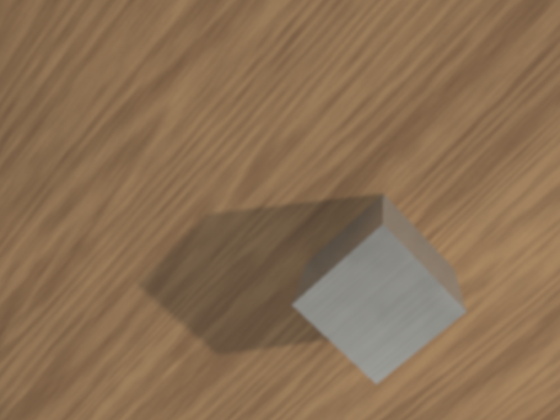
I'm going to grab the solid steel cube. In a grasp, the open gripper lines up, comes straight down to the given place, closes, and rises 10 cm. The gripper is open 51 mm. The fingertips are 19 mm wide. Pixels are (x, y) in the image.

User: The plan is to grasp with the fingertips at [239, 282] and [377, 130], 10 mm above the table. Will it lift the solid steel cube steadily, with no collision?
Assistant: No
